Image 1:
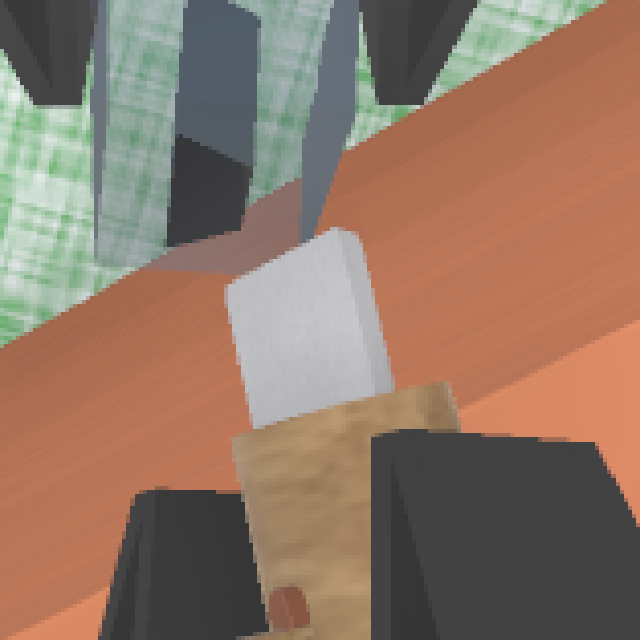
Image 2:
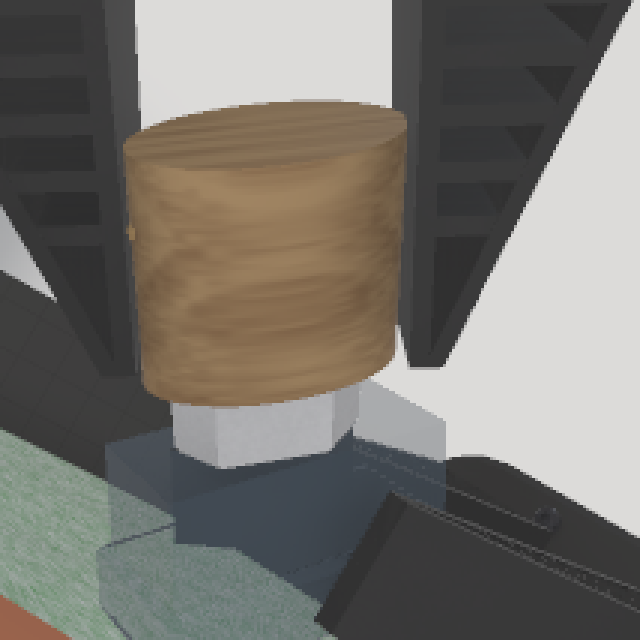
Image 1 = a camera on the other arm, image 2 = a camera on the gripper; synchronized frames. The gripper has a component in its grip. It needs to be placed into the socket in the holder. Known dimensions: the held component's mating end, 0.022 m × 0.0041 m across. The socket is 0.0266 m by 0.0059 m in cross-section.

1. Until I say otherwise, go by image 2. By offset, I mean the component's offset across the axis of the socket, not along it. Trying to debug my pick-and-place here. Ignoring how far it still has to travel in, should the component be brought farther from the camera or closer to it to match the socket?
Farther
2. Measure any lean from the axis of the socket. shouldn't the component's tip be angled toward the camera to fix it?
yes
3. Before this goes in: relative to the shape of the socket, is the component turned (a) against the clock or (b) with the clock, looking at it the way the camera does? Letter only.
b
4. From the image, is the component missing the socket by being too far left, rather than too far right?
Yes
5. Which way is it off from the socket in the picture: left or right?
Left
